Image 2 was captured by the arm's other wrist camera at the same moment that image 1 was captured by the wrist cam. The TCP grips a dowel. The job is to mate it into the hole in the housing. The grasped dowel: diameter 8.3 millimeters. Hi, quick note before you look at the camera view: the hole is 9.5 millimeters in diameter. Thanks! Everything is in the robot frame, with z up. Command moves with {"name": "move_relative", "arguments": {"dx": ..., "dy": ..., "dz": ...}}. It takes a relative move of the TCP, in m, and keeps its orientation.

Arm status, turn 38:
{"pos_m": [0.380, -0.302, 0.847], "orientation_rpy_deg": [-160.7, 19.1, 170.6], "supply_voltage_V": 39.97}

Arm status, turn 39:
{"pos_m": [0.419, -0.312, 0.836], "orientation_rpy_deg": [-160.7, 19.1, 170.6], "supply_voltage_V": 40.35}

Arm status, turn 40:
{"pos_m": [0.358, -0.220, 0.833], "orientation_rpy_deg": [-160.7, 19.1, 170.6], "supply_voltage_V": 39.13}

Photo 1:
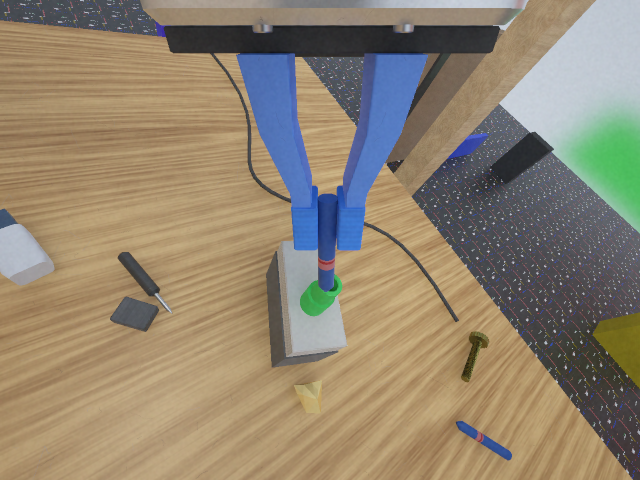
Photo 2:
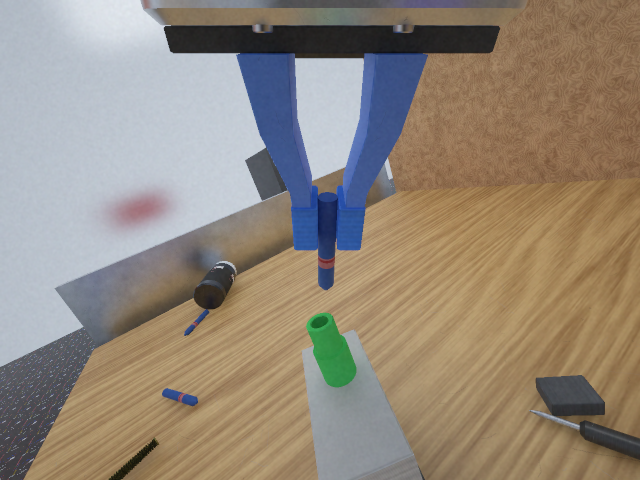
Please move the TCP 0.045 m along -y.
{"name": "move_relative", "arguments": {"dx": 0.000, "dy": -0.045, "dz": 0.000}}

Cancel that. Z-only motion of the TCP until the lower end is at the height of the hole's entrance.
{"name": "move_relative", "arguments": {"dx": 0.000, "dy": 0.000, "dz": -0.012}}
